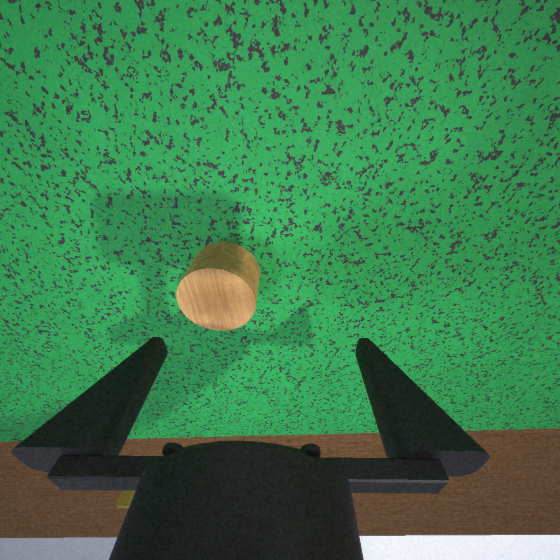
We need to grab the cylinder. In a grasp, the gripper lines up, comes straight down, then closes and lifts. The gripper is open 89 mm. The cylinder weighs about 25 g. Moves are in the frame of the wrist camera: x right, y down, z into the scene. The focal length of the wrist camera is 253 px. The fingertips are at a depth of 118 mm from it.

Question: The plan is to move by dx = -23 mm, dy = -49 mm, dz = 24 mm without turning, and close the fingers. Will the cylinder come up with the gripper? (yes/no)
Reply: no

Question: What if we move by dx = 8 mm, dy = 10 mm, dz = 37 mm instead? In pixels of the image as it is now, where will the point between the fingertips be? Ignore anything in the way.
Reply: [278, 346]

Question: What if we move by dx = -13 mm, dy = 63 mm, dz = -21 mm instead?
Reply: [222, 526]

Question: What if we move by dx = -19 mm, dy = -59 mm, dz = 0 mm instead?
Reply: [220, 219]

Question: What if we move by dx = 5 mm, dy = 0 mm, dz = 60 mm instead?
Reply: [274, 323]

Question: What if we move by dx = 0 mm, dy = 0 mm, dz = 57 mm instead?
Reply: [267, 324]

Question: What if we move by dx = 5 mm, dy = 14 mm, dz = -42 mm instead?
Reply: [265, 428]

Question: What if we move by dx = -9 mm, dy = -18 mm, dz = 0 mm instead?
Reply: [240, 306]
